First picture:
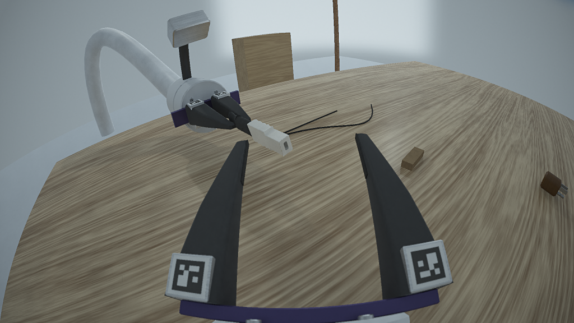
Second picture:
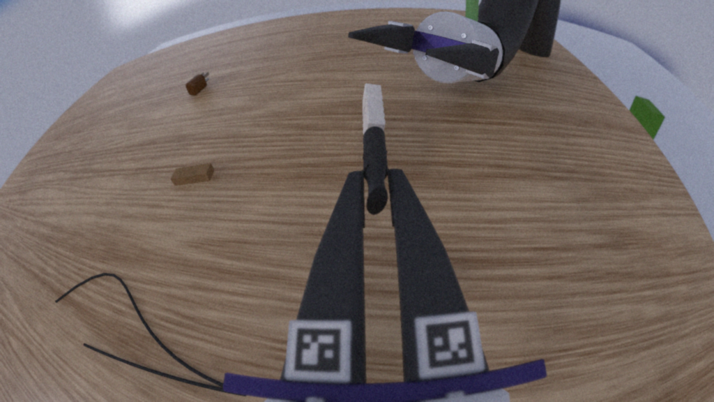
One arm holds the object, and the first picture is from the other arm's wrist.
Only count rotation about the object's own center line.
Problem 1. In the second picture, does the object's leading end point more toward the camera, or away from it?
Away
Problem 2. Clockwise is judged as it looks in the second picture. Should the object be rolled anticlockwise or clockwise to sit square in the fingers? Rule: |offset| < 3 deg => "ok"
Anticlockwise
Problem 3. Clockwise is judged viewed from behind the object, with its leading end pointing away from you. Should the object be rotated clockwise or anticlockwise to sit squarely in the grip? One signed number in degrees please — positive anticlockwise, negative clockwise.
11.9
